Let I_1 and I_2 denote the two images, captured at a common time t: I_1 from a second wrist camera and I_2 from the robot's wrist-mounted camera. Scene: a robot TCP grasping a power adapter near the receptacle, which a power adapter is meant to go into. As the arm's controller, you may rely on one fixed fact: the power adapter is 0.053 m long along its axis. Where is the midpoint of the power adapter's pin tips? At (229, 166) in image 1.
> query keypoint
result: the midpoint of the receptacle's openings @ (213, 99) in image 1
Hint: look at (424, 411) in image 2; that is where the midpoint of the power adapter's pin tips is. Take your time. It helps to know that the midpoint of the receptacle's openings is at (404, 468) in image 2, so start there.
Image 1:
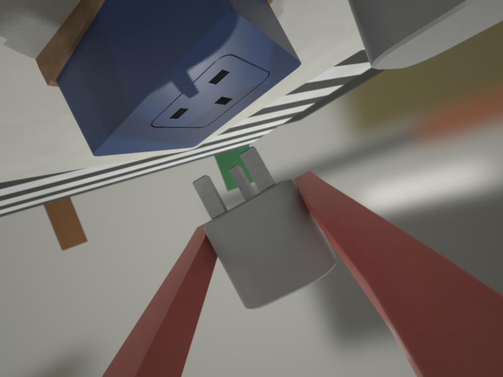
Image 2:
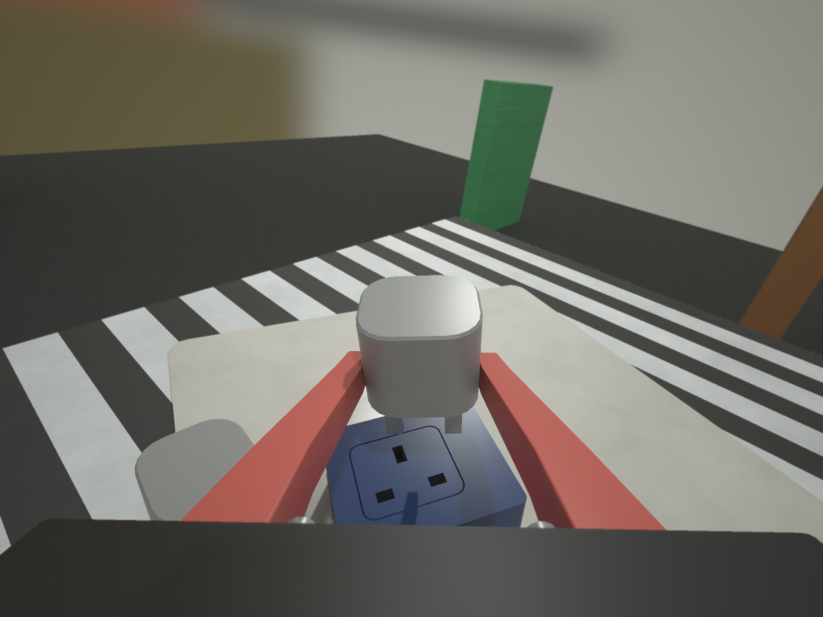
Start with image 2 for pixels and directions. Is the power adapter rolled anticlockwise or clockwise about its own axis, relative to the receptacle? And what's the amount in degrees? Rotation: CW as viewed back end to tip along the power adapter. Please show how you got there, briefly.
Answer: Across its tip, its midline runs from (389, 412) to (459, 410)
Matched to the receptacle, that would run from (390, 421) to (456, 402)
So it's rolled about 19° clockwise
Answer: clockwise, 19 degrees
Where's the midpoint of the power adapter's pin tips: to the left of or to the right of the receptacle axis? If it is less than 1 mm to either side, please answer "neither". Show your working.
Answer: Tip at (424, 411), receptacle at (404, 468)
Gap along the axis ≈ 25.2 mm
Pushed straight in, it lands at (424, 451)
Its miss has a component of 20.6 px to the right
Scale that way ≈ 2.34 px/mm
Offset = 20.6 / 2.34 = 8.8 mm
Answer: right
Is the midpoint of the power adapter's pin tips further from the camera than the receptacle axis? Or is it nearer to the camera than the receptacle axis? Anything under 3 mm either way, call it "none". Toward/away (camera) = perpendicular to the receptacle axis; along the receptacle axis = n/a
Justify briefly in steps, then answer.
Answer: Image 2: tip at (424, 411), receptacle at (404, 468)
Image 1: tip at (229, 166), receptacle at (213, 99)
Let g be the gap along the axis, d the offset away from image 2's camera, and s the offset to the right in image 2
s ≈ 8.8 mm
In image 2 it looks 20.9 mm out along the axis: 0.59 g + 0.81 d - 0.03 s = 20.9
In image 1 it looks 26.9 mm out along the axis: 0.92 g + 0.38 d + 0.08 s = 26.9
Solving: g = 25.3 mm, d = 7.7 mm
Answer: further
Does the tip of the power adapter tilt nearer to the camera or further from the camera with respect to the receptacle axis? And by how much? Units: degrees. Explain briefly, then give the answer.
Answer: If it were straight, the power adapter would be seen about 43° from end-on
It's seen about 41° from end-on
Its back end leans 43 - 41 = 2° nearer to the camera, so its tip points further from the camera
Answer: further, 2 degrees
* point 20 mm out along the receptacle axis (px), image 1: (236, 143)
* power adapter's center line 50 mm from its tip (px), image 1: (287, 270)
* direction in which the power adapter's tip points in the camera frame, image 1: [-0.48, -0.87, 0.07]
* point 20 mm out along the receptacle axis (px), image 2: (403, 436)
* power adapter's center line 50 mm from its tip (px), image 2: (419, 310)
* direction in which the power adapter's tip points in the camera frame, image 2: [0.05, 0.81, 0.58]
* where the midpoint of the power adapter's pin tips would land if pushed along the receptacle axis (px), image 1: (203, 115)
